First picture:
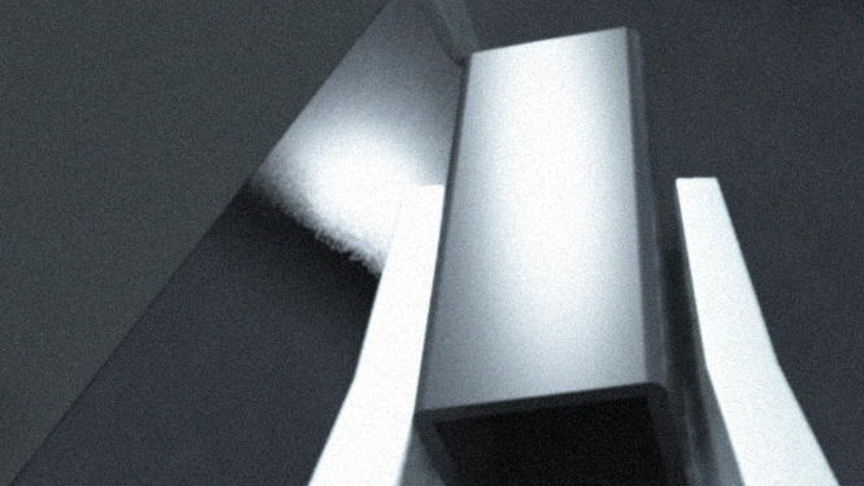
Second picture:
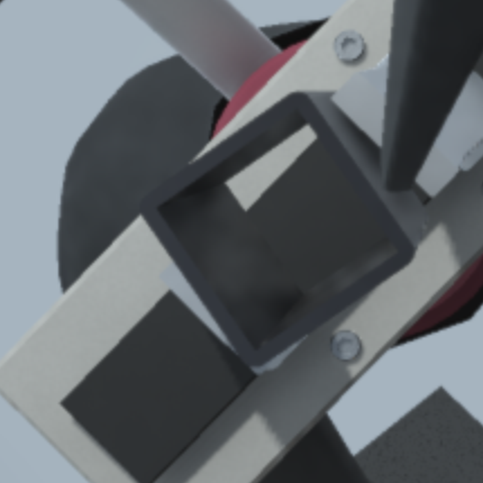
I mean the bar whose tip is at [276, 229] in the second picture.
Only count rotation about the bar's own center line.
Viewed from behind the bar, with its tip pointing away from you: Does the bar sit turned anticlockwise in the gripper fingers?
yes
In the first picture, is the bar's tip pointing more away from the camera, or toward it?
away
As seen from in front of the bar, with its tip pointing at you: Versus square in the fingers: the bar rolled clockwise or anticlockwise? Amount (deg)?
10.8° clockwise
